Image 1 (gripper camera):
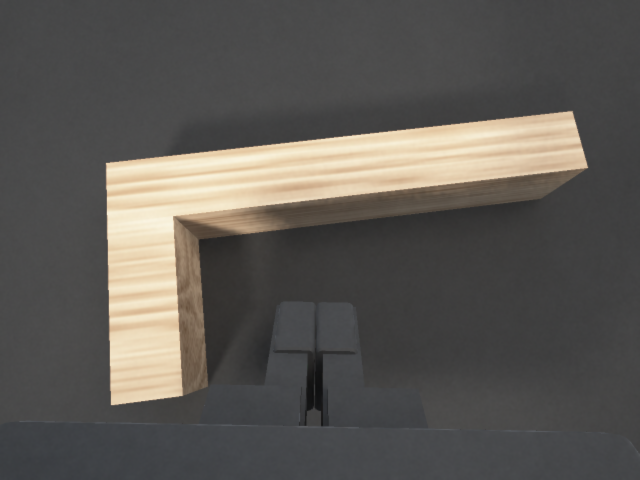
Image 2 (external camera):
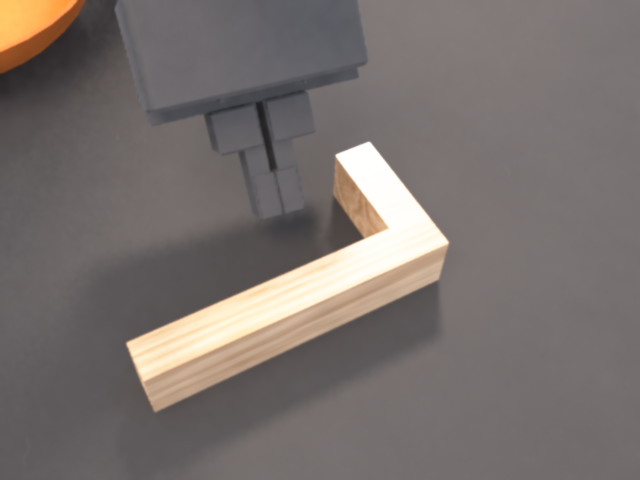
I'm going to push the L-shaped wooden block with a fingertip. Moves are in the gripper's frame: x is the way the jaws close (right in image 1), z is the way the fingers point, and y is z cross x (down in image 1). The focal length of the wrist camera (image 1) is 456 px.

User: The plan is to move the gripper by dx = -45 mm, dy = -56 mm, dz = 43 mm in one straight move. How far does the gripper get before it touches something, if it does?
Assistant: About 33 mm

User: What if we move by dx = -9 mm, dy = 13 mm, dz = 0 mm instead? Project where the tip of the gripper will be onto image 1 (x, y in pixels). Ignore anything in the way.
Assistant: (284, 365)

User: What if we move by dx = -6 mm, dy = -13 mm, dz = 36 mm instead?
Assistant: (299, 236)

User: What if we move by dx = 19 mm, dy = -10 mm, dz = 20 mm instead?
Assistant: (376, 268)
